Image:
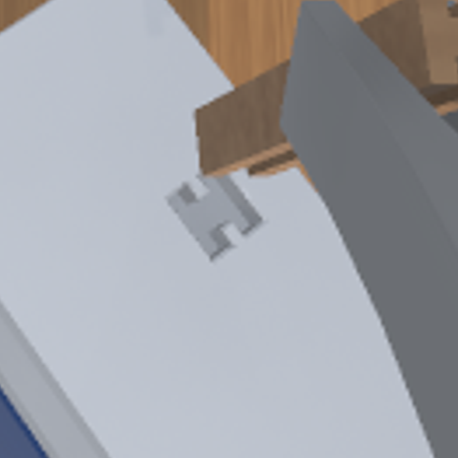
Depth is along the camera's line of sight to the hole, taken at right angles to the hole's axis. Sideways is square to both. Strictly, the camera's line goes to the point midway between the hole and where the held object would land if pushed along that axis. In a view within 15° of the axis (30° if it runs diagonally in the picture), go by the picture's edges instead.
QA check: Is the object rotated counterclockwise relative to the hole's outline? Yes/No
No

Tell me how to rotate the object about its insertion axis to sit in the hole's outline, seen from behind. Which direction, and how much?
Counterclockwise, 33 degrees

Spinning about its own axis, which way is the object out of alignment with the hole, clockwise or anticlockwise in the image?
It's out clockwise.

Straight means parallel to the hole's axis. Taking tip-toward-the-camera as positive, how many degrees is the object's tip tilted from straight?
-6 degrees

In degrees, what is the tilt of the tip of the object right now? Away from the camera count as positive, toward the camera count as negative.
+6°

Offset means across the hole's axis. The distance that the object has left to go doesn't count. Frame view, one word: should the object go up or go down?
down

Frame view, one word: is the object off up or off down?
up

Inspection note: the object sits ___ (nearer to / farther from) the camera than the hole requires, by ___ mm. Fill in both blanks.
Nearer to, 2.6 mm
